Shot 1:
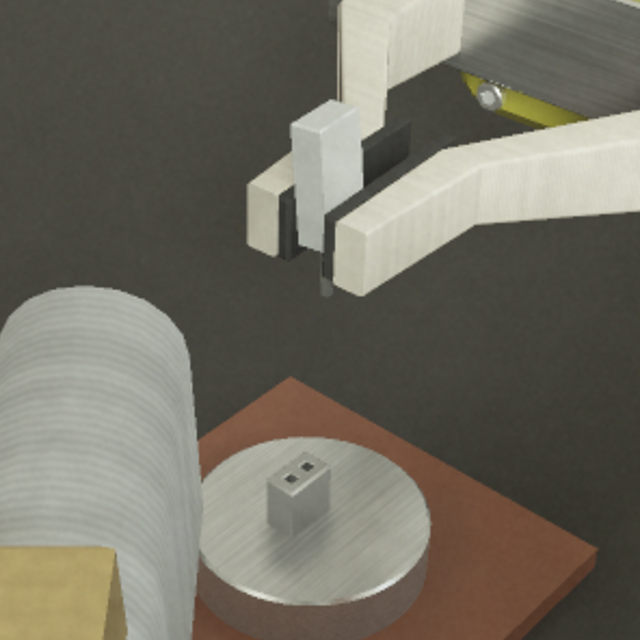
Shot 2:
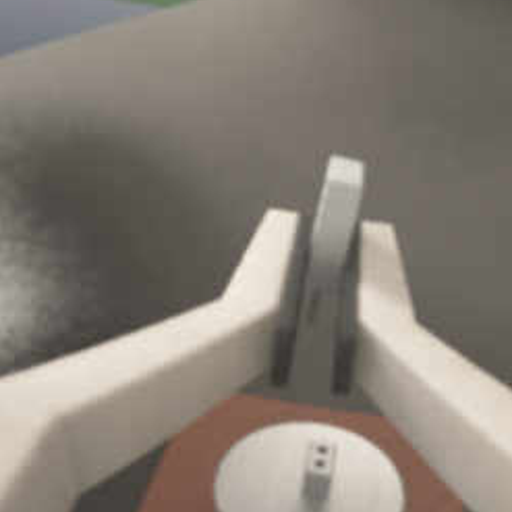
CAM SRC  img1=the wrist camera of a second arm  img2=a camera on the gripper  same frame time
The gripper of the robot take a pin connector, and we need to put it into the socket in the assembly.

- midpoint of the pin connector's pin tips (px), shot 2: [310, 315]
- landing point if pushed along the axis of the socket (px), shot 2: [294, 455]
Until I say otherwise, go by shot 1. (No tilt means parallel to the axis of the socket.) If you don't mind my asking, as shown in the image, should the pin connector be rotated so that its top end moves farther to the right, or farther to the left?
Its top end should move 5° farther to the right.
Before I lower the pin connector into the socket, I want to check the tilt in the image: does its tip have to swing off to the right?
No
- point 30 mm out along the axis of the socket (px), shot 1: [303, 301]
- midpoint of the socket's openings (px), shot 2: [321, 456]
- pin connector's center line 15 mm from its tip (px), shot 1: [329, 185]
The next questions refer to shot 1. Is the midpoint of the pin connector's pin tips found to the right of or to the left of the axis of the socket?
right
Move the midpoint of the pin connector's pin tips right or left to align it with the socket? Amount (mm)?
left, 4.1 mm
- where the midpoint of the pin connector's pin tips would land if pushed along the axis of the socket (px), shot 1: [327, 483]
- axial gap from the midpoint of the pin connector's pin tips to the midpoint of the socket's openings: 33.8 mm
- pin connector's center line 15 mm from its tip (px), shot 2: [331, 232]
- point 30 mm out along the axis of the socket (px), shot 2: [339, 336]
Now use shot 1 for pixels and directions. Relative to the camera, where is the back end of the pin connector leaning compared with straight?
Away from the camera
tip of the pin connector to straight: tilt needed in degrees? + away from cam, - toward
+4°
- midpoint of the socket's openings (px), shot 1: [299, 471]
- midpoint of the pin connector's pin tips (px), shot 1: [335, 288]
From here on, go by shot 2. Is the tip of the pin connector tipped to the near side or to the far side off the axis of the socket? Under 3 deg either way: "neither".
neither
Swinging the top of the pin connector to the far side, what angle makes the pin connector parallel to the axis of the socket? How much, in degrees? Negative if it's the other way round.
0
